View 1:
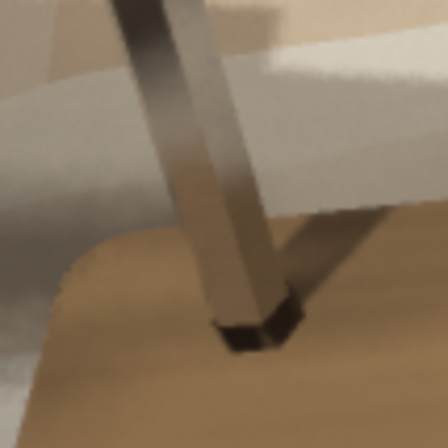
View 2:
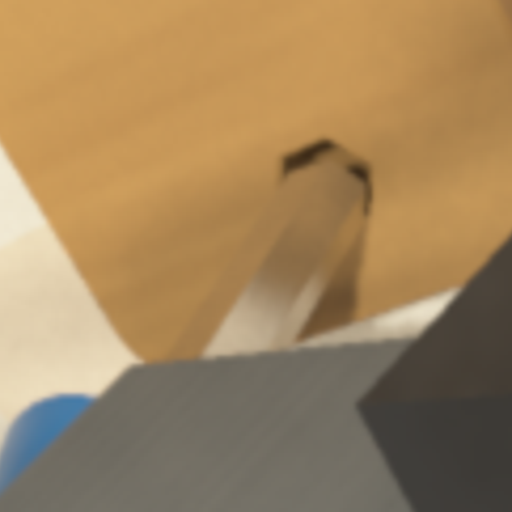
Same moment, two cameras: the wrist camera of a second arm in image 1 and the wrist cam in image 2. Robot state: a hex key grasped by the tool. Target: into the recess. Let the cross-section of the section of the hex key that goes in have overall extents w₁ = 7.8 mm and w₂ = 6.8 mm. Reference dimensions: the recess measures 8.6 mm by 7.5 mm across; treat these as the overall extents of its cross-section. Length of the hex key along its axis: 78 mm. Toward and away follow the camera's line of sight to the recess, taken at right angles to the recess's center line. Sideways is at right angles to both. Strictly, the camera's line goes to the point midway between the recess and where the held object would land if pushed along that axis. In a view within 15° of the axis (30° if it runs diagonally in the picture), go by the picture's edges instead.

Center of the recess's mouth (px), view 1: [260, 317]
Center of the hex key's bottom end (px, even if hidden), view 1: [247, 300]
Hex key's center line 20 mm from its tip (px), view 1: [199, 144]
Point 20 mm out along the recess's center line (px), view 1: [215, 166]
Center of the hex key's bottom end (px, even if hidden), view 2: [327, 196]
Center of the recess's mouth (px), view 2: [324, 185]
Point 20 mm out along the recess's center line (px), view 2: [249, 293]
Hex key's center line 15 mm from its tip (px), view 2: [274, 279]
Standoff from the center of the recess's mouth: 0.0021 m
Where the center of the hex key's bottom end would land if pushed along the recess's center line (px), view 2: [334, 185]
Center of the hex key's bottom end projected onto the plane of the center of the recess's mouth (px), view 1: [252, 314]

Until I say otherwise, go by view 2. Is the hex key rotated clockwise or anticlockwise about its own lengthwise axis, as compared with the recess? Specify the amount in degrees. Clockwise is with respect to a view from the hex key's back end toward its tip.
3.6 degrees clockwise

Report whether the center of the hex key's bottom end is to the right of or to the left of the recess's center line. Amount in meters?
0.0007 m right

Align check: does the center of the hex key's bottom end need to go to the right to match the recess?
No

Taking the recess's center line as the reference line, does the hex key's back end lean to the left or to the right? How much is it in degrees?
1.1 degrees right

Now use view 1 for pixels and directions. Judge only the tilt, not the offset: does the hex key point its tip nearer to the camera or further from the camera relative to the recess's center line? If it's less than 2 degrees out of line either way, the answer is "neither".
neither

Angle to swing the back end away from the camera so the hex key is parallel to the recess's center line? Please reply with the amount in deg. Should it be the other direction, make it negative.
-1.0
